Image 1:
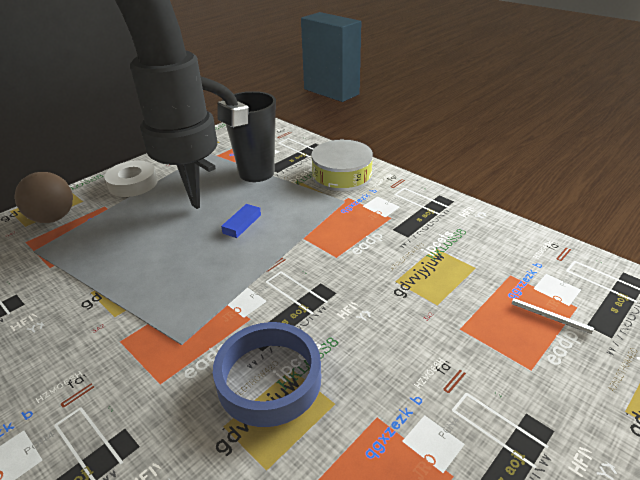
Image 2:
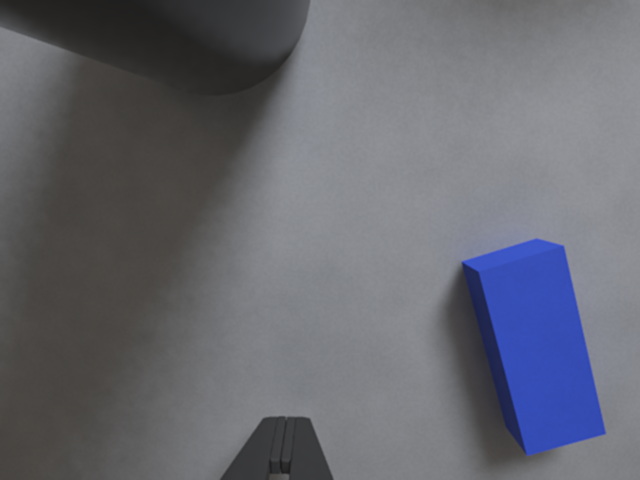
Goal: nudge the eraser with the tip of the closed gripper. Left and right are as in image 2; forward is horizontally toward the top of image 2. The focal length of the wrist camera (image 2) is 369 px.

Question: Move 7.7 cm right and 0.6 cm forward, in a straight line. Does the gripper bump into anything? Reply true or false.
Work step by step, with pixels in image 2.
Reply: Path of the gripper's tip: [286, 422] to [559, 405]
Height above the table: 0.6 cm to 0.6 cm
After 5.5 cm, a finger hits the eraser at [518, 417].
Answer: true
